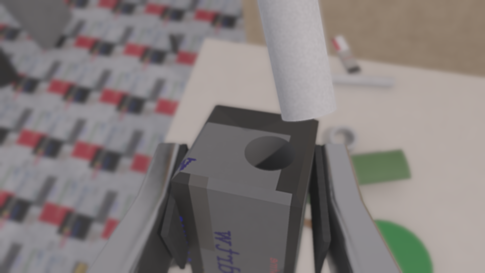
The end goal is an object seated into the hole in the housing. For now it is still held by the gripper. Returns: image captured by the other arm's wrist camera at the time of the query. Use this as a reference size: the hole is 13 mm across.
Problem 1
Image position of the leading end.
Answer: (309,113)
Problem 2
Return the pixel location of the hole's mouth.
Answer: (269,152)
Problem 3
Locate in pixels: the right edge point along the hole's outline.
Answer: (295,154)
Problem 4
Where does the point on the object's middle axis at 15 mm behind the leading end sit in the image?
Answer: (296,48)
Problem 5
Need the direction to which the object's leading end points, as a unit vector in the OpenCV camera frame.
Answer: [0.23, 0.95, 0.22]
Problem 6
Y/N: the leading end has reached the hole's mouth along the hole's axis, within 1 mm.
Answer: No
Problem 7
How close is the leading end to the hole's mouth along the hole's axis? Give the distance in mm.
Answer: 12.0 mm
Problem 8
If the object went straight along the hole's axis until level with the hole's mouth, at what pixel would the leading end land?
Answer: (304,151)
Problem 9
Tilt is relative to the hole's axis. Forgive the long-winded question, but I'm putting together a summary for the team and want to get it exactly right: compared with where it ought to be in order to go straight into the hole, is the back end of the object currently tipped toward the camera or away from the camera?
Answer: Away
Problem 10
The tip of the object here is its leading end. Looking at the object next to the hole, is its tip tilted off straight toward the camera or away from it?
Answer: Its tip is tilted off toward the camera.
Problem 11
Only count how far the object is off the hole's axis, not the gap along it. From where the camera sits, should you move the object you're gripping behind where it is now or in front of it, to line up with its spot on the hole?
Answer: In front
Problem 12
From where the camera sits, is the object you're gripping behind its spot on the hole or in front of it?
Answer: Behind
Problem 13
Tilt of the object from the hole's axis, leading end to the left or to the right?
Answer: Right
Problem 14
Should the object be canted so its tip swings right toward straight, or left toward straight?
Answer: Left
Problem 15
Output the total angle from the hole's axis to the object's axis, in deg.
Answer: 29°
